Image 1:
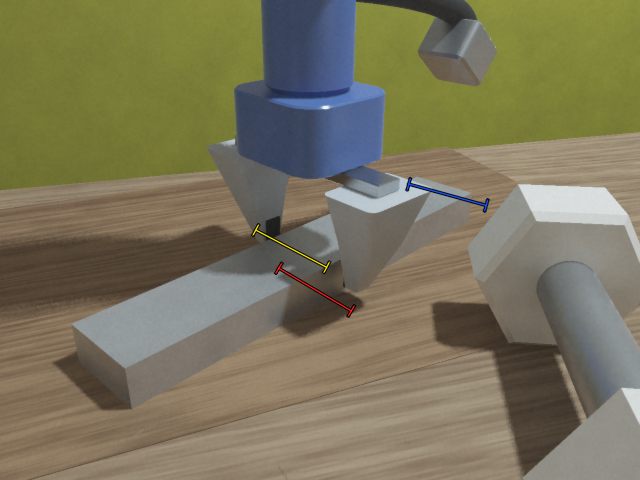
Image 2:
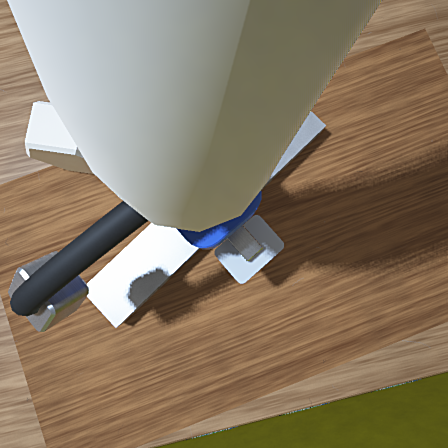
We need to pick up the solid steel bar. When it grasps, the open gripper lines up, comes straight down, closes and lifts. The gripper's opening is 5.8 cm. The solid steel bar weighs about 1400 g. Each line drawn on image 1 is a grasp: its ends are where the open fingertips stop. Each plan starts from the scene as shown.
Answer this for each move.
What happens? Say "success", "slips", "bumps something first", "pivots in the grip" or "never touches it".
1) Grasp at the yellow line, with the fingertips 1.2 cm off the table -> bumps something first
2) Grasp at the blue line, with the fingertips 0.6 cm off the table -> never touches it
